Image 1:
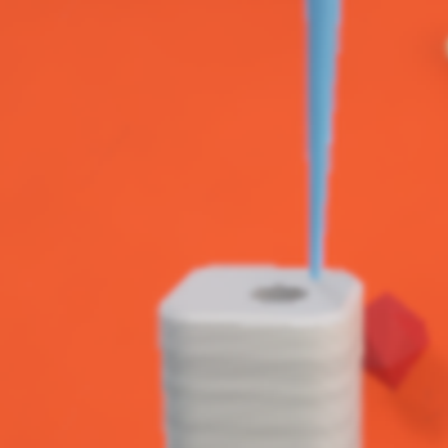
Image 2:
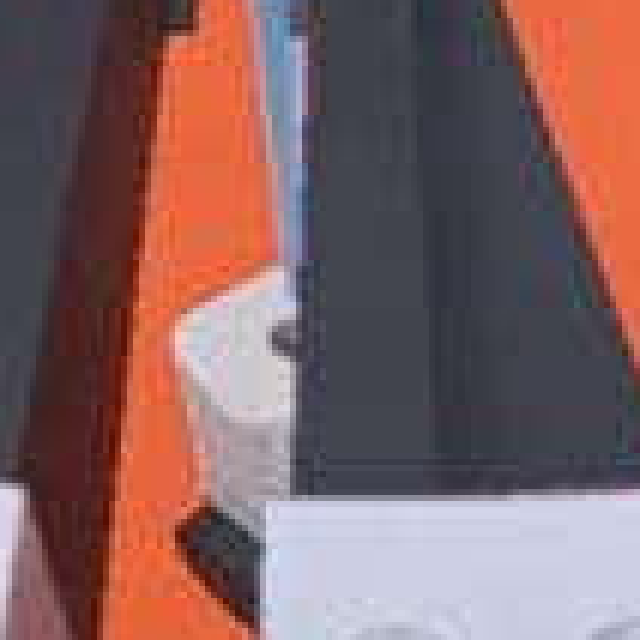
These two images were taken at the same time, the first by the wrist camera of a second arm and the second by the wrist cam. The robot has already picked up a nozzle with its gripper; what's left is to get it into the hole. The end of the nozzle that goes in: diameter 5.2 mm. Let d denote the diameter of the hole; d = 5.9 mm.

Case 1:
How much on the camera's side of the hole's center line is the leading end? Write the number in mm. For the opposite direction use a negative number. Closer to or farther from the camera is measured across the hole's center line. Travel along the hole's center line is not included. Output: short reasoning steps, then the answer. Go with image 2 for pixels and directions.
Image 2: leading end at [292, 297], hole at [294, 338]
Image 1: leading end at [315, 278], hole at [278, 293]
Let g be the gap along the axis, d the offset away from image 2's camera, and s the offset to the right in image 2
s ≈ 0.3 mm
In image 2 it looks 4.5 mm out along the axis: 0.6 g + 0.8 d = 4.5
In image 1 it looks 1.5 mm out along the axis: 0.96 g + 0.22 d - 0.18 s = 1.5
Solving: g = 0.4 mm, d = 5.3 mm
Answer: -5.3
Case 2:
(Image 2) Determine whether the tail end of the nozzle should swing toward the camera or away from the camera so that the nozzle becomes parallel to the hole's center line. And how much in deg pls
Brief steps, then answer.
If it were straight, the nozzle would be seen about 38° from end-on
It's seen about 37° from end-on
Its tail end leans 38 - 37 = 1° toward the camera, so its leading end points away from the camera
Answer: 1° away
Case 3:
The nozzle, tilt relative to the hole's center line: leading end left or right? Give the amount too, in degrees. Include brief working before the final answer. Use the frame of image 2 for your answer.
Leading end at [292, 297]
30 mm back along its center line: [282, 113]
If it were straight, that would be at [269, 111]
The difference has a component of 12.9 px right
At about 10.3 px/mm, that's 12.9 / 10.3 = 1.3 mm
Its tail end leans asin(1.3 / 30) = 2° that way, so its leading end points left
Answer: 2° left
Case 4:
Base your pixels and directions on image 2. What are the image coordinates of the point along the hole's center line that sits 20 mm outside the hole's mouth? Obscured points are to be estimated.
[279, 221]
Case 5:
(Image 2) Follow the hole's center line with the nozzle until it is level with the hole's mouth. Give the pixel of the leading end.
[292, 300]
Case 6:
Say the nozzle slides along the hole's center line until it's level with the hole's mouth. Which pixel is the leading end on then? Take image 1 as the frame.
[315, 282]
